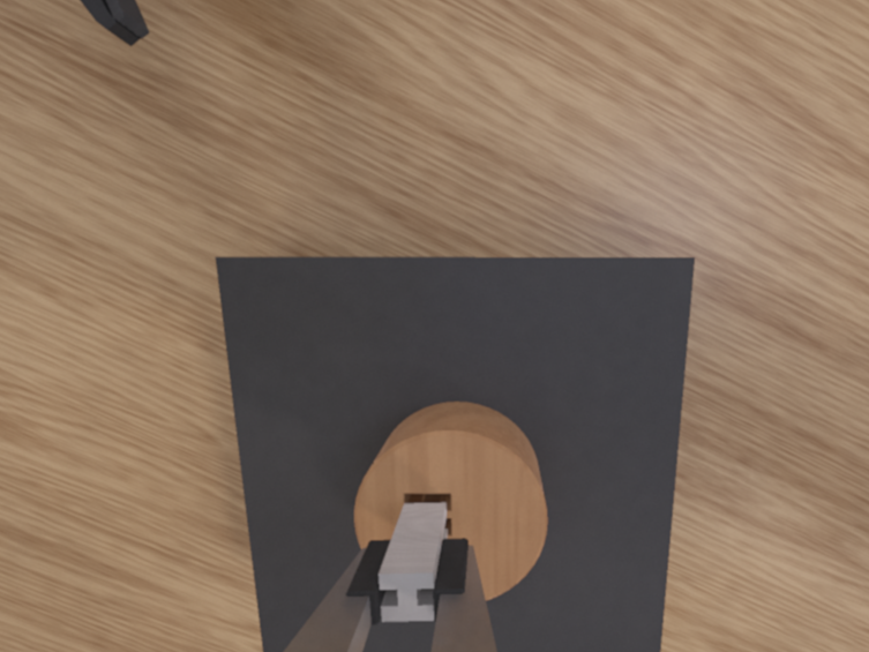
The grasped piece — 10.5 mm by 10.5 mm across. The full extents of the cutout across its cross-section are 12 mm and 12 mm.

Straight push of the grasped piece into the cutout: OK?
Yes. It's lined up and straight, so push it straight in.
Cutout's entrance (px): [428, 514]
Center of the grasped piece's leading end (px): [426, 522]
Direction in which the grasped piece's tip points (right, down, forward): [-0.01, -0.20, 0.98]
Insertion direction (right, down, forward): [0.00, -0.22, 0.98]
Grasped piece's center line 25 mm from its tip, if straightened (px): [408, 586]
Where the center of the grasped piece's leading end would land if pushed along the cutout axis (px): [428, 515]
